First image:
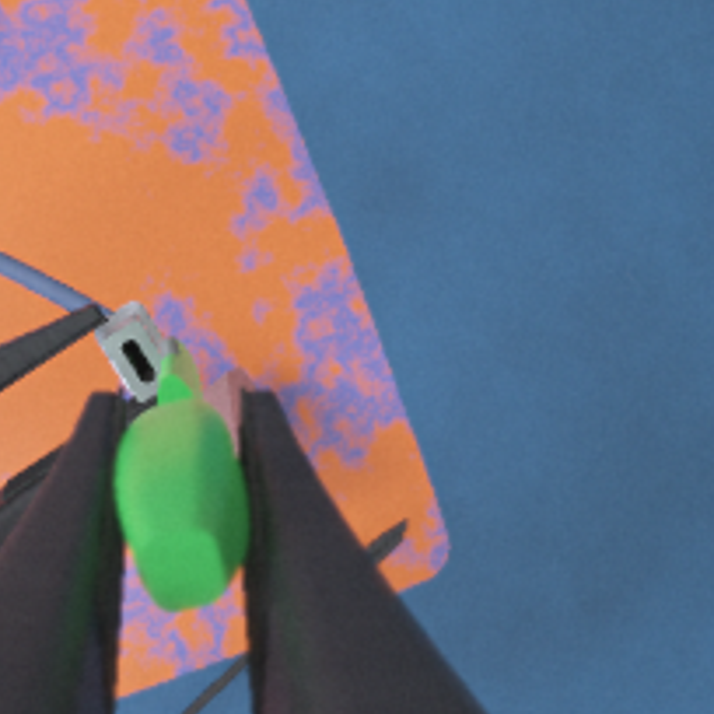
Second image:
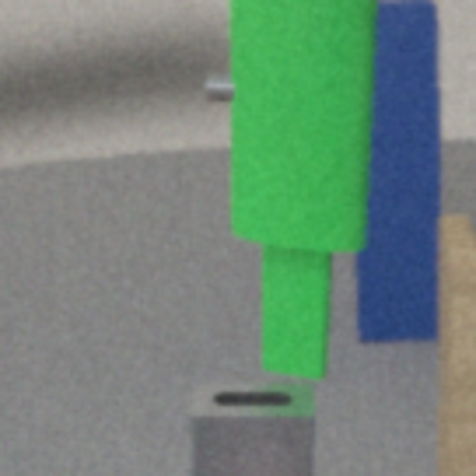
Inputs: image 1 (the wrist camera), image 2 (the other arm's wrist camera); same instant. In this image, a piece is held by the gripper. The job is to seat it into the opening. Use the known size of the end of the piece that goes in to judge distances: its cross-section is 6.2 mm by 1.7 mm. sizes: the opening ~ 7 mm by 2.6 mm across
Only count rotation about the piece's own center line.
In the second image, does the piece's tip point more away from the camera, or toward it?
Away
